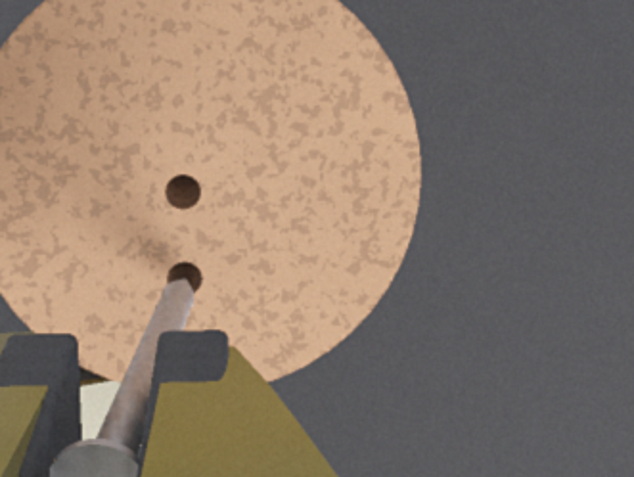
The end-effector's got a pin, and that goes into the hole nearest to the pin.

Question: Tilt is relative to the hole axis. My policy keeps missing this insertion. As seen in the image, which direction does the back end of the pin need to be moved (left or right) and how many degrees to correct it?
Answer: Right, 5 degrees

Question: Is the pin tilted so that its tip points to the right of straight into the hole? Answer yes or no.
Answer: yes

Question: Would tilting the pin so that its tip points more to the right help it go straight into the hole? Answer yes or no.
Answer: no
